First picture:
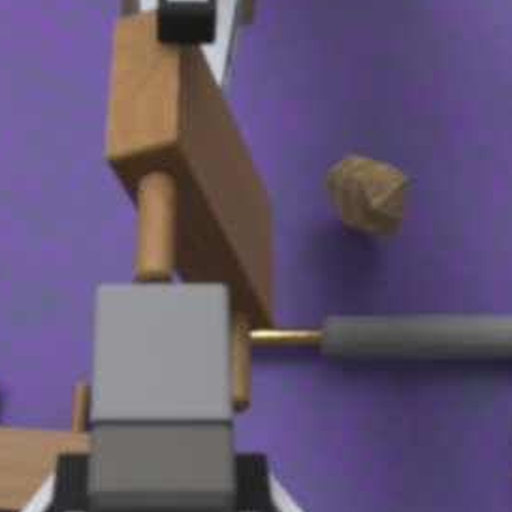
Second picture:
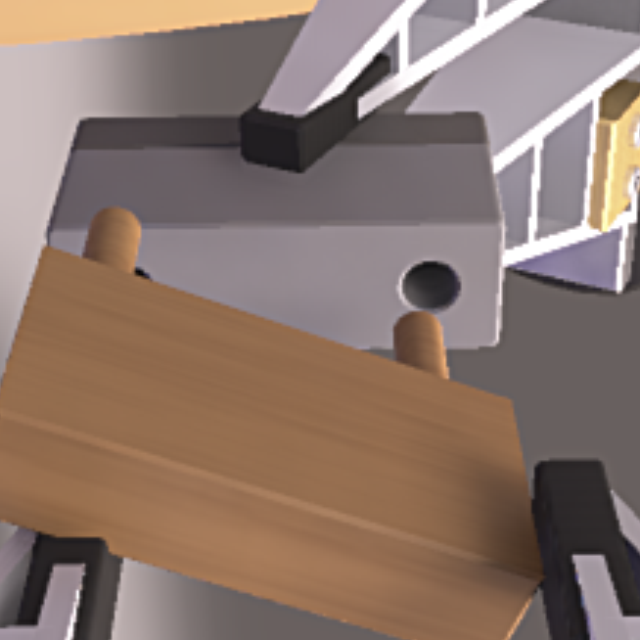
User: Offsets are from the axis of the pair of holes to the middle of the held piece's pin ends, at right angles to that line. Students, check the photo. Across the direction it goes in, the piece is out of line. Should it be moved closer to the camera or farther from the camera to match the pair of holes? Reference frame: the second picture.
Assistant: Farther
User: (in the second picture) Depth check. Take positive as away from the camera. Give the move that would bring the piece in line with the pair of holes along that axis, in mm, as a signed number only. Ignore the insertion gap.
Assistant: +5
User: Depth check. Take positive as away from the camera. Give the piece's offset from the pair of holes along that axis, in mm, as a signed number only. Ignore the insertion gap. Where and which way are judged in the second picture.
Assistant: -5
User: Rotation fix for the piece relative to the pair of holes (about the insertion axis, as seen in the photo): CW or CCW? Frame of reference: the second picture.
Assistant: CCW
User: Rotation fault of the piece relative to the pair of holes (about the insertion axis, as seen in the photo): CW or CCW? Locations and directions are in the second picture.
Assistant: CW
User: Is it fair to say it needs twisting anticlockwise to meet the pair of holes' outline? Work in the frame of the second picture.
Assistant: Yes
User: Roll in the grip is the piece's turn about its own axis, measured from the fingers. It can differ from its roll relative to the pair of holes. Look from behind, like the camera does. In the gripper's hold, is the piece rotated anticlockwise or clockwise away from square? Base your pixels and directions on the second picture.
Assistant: It's rotated clockwise by 22 degrees.
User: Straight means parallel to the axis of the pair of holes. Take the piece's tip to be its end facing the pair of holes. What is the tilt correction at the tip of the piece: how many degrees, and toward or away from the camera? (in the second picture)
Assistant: 2° toward the camera
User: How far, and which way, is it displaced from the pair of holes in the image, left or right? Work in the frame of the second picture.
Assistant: 1 mm left
